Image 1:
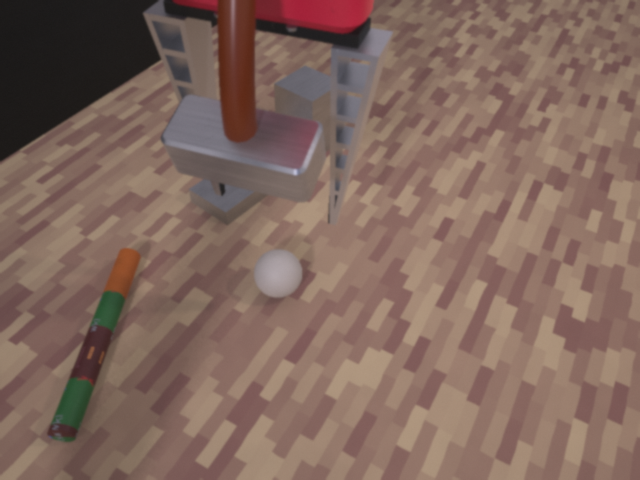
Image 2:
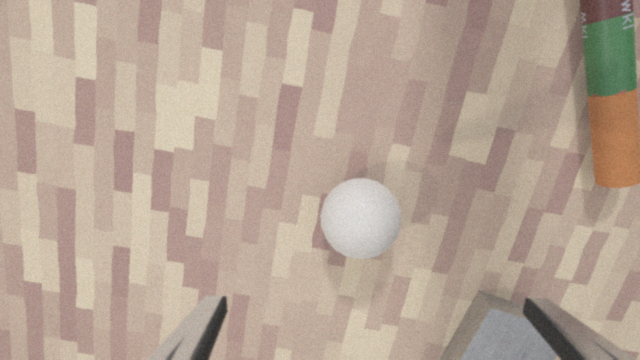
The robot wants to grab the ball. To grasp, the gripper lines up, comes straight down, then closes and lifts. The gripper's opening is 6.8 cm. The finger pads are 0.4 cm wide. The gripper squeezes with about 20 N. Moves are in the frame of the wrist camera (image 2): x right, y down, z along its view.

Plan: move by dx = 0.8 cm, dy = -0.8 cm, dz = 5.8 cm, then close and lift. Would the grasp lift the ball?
No.

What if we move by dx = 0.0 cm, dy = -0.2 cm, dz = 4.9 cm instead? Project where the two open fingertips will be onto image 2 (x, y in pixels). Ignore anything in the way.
(261, 251) and (448, 252)

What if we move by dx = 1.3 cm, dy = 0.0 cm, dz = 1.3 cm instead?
(289, 286) and (545, 288)
